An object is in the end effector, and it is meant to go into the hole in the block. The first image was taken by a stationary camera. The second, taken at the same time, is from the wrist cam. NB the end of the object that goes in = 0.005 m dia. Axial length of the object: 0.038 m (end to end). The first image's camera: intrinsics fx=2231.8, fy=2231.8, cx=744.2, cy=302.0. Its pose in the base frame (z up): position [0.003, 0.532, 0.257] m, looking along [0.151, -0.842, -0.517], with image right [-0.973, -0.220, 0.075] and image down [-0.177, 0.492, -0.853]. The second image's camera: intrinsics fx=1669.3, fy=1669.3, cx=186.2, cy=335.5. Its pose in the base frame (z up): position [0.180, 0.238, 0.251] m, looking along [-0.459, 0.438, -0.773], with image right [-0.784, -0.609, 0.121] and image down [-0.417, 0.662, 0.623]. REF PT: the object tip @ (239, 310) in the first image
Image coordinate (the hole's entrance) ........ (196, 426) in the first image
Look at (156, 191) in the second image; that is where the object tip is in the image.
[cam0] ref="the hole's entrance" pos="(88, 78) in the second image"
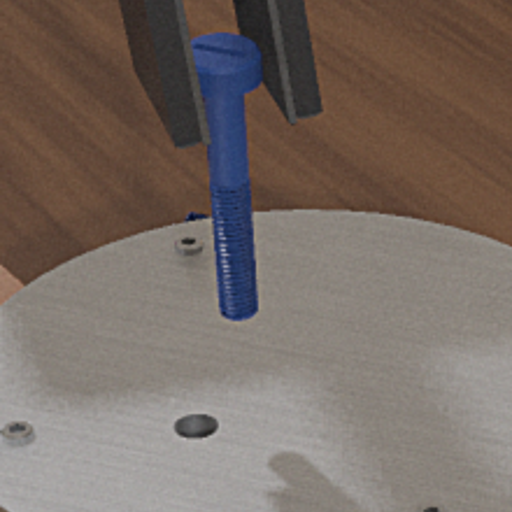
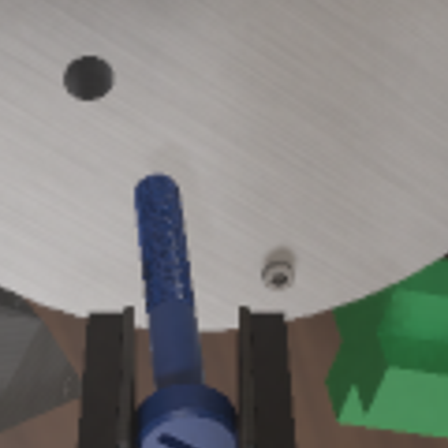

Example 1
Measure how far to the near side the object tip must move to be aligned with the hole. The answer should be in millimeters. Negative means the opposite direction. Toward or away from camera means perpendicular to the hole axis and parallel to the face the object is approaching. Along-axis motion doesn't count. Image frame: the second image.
3.9

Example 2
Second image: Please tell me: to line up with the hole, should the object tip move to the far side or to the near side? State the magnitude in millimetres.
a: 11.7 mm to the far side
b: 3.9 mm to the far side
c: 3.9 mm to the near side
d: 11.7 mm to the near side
c

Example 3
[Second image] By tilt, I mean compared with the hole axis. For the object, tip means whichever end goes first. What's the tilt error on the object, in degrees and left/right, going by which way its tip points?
2° right

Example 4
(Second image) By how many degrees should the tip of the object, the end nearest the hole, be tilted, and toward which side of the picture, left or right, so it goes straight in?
2° to the left

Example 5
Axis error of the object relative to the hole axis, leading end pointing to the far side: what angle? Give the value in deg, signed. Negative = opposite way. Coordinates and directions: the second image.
-4

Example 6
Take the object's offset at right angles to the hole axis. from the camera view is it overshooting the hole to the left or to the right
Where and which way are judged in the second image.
to the right

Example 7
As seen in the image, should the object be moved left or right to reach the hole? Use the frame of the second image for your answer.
Left
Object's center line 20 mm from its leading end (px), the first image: (229, 178)
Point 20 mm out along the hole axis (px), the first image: (188, 296)
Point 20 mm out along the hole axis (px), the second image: (103, 175)
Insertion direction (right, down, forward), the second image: [-0.12, -0.62, 0.77]
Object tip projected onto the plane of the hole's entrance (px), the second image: (139, 100)
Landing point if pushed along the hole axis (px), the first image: (245, 431)

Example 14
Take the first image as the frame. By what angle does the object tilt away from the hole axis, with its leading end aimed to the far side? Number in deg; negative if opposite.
4

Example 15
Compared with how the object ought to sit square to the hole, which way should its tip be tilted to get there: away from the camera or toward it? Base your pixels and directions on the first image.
Toward it

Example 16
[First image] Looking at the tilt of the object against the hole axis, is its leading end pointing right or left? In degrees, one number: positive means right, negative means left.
1

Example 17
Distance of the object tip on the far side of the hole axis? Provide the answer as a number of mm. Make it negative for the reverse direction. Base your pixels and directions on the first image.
-2.0
